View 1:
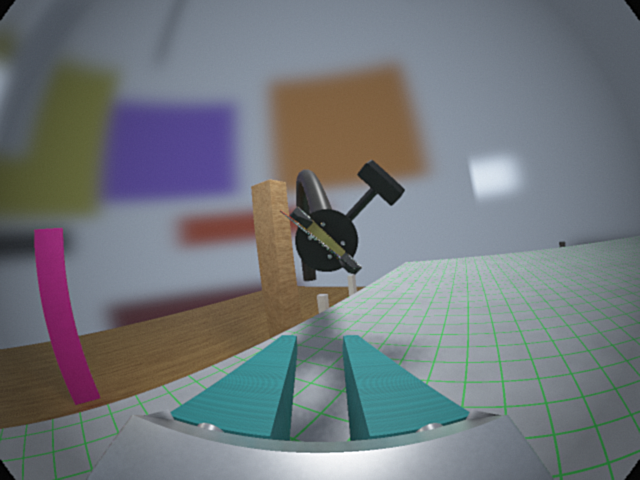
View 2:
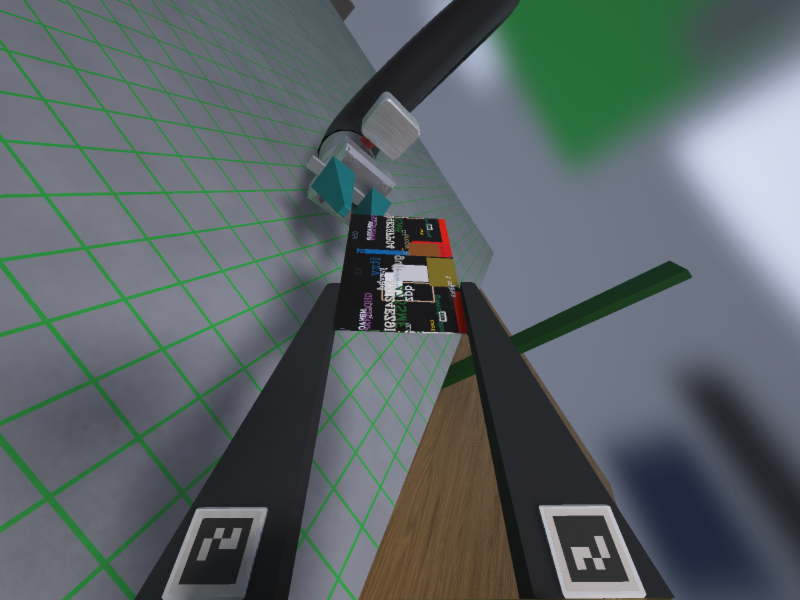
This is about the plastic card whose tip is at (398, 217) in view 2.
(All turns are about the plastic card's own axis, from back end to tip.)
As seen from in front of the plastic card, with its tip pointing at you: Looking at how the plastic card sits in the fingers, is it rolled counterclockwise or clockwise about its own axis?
Counterclockwise

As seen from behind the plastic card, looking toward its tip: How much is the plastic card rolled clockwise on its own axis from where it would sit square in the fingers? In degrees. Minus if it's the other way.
4.9

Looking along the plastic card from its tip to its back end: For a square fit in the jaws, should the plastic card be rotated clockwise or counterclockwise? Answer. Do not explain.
Clockwise
